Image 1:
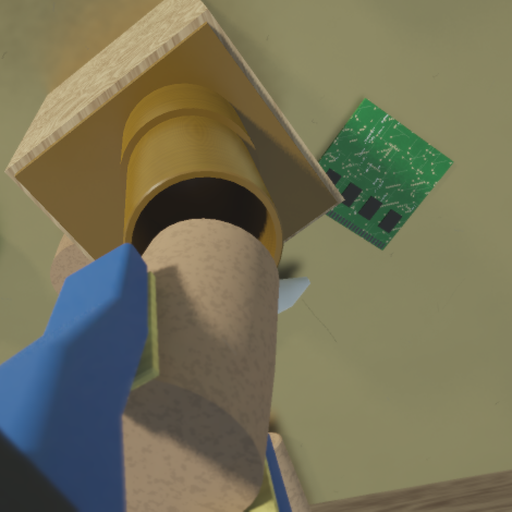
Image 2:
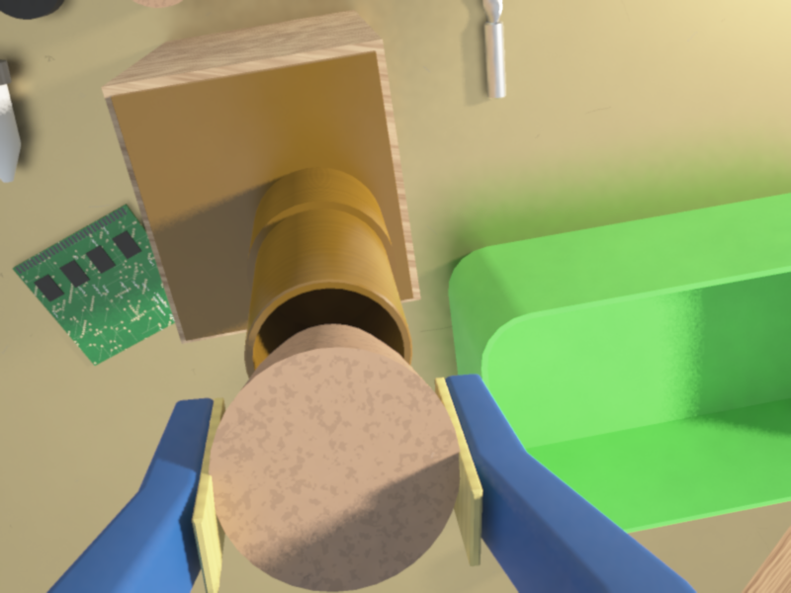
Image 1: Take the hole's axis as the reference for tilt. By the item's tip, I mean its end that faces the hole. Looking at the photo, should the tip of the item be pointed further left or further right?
It should be pointed further left.
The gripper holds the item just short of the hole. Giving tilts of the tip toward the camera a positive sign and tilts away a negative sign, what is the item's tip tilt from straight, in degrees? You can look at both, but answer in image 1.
+7.4°
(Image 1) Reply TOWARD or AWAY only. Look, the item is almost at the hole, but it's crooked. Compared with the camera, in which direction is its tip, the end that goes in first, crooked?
TOWARD
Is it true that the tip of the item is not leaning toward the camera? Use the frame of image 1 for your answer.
No
